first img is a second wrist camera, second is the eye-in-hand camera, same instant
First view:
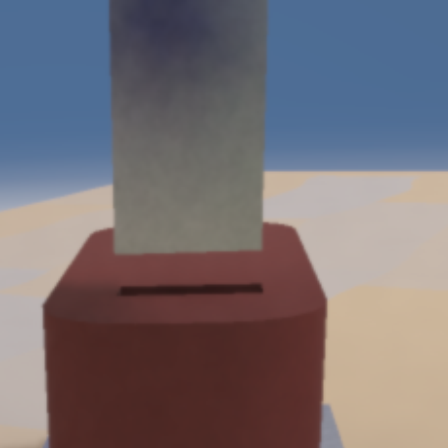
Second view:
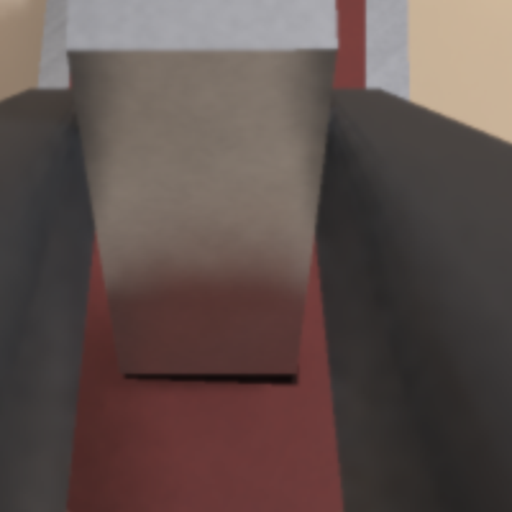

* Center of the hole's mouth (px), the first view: [190, 289]
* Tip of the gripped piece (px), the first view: [187, 248]
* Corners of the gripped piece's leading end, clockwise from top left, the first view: [116, 246], [257, 242], [261, 250], [114, 254]
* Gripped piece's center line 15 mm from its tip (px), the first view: [187, 89]
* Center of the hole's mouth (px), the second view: [212, 352]
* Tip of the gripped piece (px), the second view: [208, 343]
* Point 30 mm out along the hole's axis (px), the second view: [210, 204]
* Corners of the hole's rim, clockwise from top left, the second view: [128, 319], [298, 325], [297, 385], [124, 379]
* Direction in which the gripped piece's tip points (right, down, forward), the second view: [0.01, 0.47, 0.88]
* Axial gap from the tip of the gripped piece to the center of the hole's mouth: 0.004 m
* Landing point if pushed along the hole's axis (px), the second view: [208, 361]
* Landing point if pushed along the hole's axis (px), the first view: [187, 291]
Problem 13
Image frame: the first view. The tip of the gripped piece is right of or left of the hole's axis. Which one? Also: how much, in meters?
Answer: 0.000 m
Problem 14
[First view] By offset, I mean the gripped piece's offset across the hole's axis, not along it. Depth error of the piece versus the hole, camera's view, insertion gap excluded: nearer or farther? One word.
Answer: nearer
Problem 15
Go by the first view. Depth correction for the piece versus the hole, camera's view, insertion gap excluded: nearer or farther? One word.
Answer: farther
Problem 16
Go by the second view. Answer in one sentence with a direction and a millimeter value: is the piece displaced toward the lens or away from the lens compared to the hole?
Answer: It is displaced 1 mm toward the lens.
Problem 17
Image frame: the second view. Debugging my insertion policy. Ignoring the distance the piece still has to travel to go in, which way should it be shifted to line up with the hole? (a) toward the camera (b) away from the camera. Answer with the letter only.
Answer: b
